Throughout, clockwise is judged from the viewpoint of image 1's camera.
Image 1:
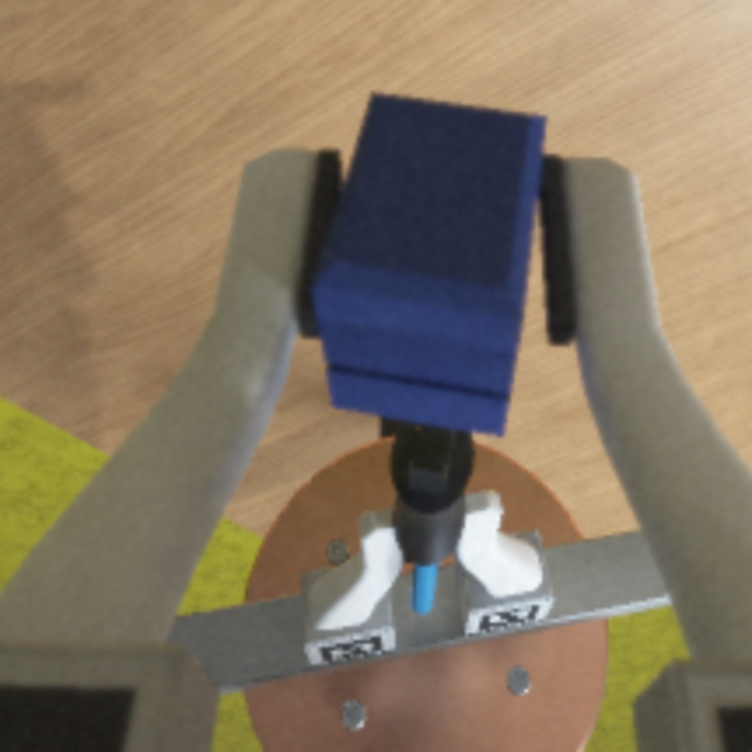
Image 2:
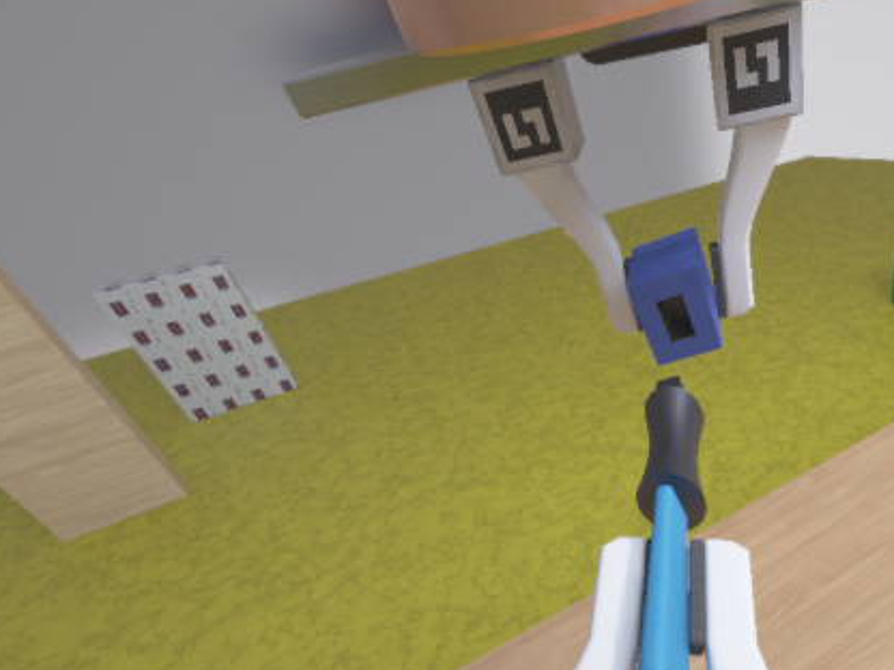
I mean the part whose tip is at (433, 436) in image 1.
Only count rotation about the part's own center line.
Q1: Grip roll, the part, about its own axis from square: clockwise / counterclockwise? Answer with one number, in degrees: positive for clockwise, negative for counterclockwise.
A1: 20
